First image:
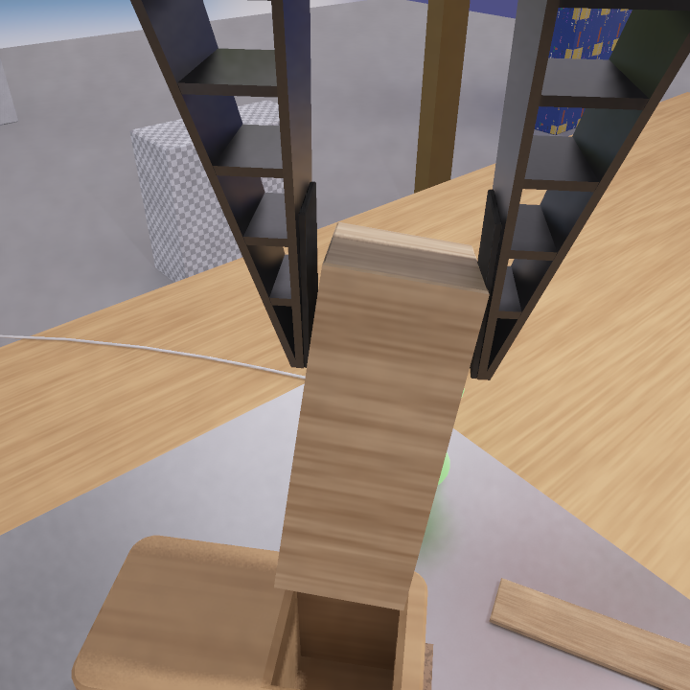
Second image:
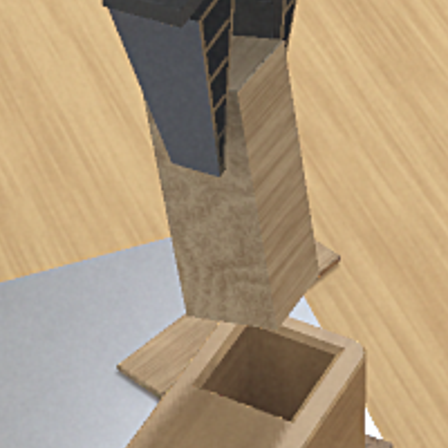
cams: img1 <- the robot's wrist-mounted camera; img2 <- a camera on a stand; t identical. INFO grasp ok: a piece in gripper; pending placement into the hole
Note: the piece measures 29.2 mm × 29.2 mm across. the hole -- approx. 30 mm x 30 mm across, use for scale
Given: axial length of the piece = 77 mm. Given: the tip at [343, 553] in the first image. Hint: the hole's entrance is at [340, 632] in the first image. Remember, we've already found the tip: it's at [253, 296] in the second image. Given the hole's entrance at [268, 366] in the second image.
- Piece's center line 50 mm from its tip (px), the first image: [380, 373]
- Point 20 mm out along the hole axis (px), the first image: [340, 587]
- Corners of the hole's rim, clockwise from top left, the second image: [248, 318], [336, 350], [290, 416], [200, 383]
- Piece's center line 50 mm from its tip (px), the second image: [227, 145]
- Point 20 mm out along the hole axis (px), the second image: [267, 319]
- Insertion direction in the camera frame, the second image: [0.00, 0.66, 0.75]
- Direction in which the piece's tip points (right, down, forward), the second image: [0.13, 0.79, 0.60]
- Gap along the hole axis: 27 mm
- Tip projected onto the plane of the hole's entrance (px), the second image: [256, 361]
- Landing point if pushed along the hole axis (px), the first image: [343, 617]
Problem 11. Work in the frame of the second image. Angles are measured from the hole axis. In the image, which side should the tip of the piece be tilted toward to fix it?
Left
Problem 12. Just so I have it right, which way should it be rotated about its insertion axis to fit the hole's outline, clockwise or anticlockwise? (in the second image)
Clockwise
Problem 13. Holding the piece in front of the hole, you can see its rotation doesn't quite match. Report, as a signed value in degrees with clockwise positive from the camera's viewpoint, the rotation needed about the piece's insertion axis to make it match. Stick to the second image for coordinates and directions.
+3 degrees
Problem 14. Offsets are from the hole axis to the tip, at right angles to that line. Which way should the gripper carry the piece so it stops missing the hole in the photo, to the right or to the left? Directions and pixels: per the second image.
It should carry it to the right.
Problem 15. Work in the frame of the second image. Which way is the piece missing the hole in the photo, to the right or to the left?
It's missing it to the left.
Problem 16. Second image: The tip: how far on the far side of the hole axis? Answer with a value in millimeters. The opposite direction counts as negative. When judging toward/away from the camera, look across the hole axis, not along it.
2
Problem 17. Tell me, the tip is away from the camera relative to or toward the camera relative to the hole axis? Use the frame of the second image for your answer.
Away
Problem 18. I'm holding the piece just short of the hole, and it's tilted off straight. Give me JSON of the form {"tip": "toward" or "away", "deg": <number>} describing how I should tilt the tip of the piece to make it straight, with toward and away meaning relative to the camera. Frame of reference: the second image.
{"tip": "away", "deg": 12}
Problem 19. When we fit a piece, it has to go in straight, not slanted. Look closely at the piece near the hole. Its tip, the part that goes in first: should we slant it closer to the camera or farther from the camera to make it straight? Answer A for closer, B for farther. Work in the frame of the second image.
B
